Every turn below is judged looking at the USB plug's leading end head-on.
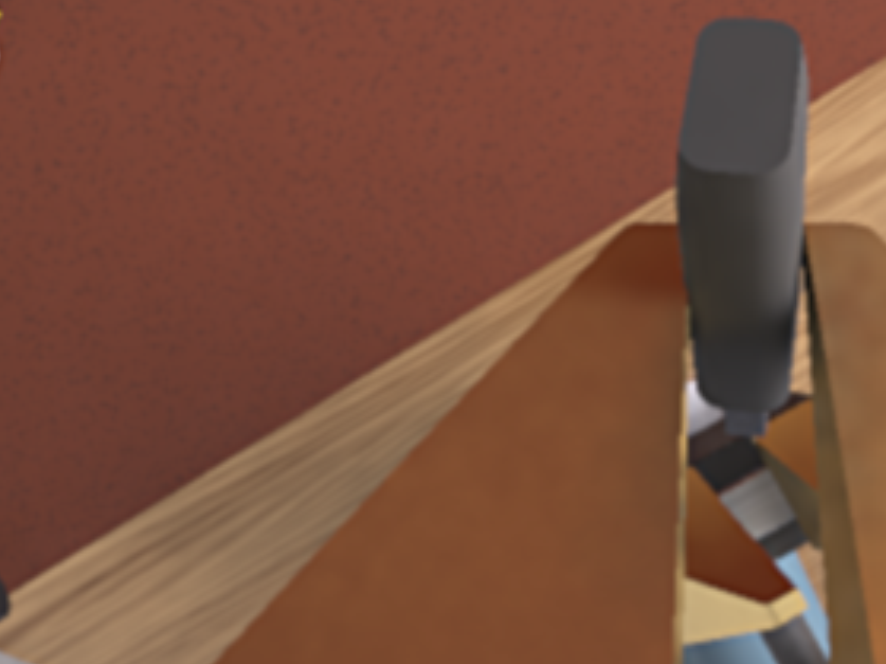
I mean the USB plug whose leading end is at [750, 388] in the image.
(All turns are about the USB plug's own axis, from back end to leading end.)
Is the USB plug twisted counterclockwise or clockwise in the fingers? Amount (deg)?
counterclockwise, 7°
